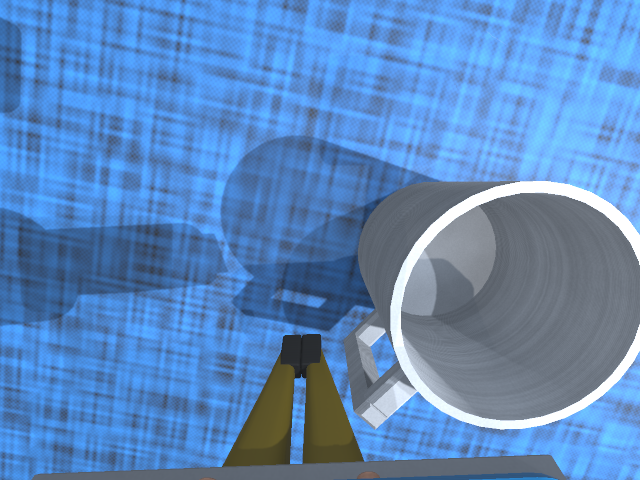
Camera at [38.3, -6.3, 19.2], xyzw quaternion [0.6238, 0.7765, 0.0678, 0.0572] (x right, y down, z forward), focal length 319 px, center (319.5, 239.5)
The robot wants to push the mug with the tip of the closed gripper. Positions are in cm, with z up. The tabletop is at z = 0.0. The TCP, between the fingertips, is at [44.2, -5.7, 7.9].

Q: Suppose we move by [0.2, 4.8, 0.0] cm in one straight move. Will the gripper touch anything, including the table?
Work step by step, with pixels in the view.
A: Path of the gripper's tip: [302, 340] to [421, 370]
Height above the table: 7.9 cm to 7.9 cm
After 3.1 cm, a finger hits the mug at [399, 355].
Answer: Yes.

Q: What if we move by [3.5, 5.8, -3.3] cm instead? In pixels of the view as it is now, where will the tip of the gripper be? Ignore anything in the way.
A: [403, 395]

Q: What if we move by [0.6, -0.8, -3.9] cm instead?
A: [289, 312]

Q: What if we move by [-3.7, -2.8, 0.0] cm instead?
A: [247, 231]

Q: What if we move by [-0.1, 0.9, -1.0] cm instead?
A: [325, 331]
